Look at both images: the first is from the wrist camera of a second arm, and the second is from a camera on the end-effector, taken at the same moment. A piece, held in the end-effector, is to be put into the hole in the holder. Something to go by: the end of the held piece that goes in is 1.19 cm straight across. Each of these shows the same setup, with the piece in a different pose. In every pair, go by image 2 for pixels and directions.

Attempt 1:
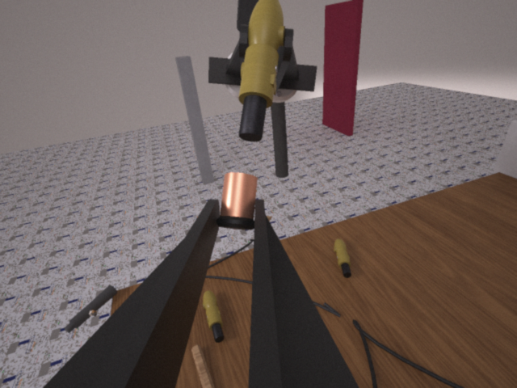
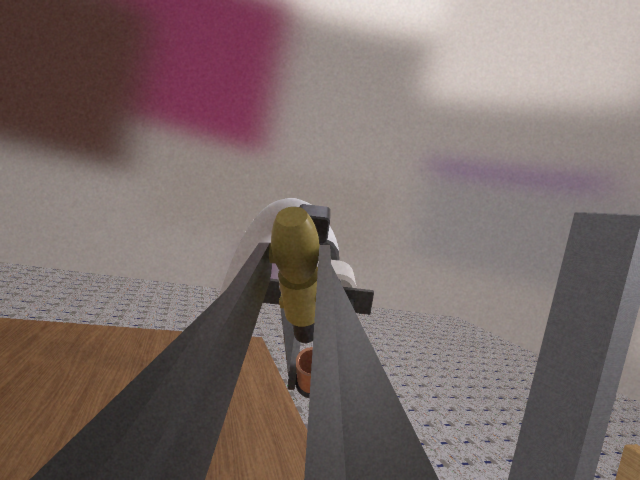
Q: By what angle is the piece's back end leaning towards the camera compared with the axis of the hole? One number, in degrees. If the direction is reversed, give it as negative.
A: 0
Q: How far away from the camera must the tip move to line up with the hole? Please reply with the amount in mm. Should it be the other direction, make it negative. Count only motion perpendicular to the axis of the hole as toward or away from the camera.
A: -5
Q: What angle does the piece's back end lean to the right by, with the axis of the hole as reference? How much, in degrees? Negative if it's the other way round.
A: -2
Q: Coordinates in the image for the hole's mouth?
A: (311, 361)
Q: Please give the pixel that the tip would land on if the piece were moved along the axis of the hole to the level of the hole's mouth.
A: (306, 352)

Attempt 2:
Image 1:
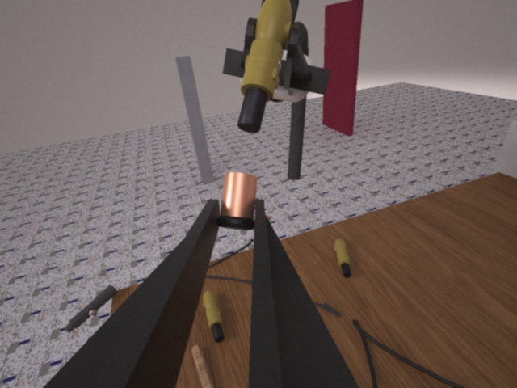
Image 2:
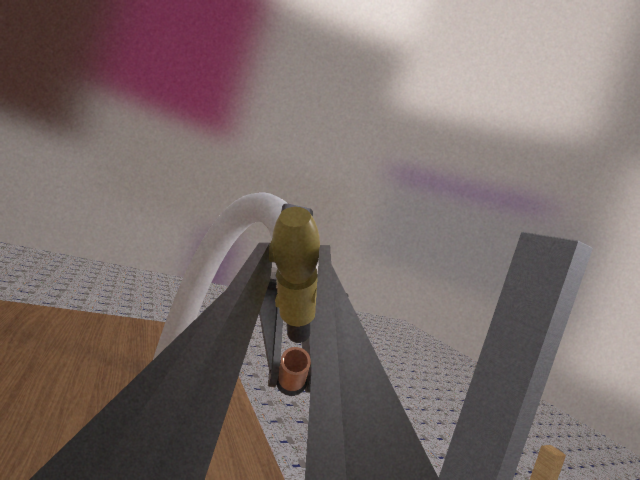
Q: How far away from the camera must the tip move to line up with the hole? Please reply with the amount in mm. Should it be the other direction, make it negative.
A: -2
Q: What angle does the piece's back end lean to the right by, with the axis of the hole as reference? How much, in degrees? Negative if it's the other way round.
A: -7
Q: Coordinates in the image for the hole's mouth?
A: (295, 360)
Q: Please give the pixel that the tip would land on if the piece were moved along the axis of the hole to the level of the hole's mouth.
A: (293, 356)

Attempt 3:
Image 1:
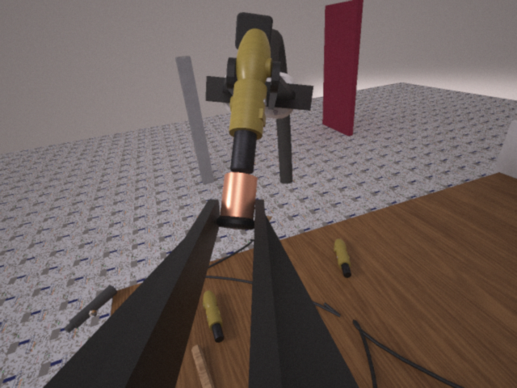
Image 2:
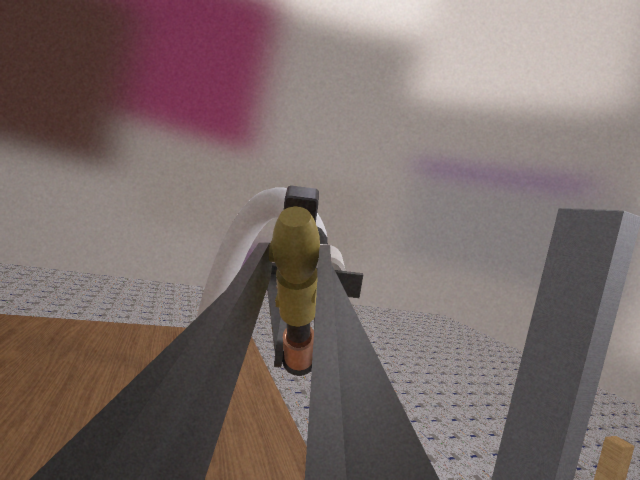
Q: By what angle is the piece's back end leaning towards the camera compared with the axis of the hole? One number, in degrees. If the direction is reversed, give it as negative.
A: 0
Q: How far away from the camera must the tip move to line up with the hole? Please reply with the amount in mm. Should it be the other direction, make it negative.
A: 0
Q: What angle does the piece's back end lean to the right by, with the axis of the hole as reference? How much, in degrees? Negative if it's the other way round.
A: 0
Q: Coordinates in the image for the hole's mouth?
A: (298, 336)
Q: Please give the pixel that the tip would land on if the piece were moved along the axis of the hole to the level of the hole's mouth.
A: (298, 336)

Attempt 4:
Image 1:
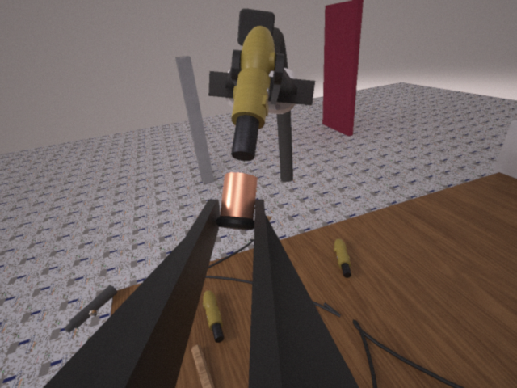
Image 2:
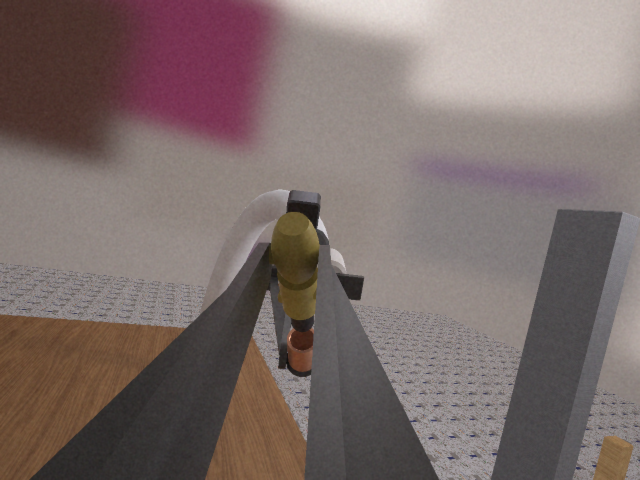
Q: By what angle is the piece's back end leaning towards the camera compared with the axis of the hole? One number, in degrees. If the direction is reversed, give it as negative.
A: 7
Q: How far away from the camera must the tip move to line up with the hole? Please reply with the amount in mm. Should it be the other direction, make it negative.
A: -4
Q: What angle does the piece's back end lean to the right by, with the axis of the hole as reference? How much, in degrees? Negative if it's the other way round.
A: -2
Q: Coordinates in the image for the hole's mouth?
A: (302, 338)
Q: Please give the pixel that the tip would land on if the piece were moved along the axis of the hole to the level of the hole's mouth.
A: (302, 331)

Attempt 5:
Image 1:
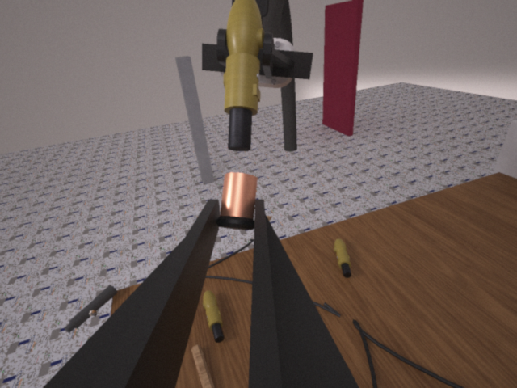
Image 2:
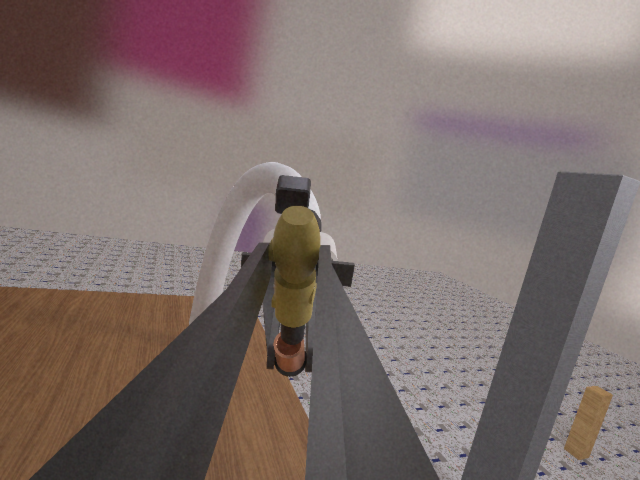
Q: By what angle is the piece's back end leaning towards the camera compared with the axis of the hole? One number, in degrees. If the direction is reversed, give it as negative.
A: -8
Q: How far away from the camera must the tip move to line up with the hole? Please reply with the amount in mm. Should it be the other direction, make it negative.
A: 2
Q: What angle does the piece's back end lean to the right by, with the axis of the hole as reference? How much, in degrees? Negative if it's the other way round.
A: 4
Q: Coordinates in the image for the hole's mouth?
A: (288, 343)
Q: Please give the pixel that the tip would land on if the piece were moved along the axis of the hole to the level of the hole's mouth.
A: (293, 347)
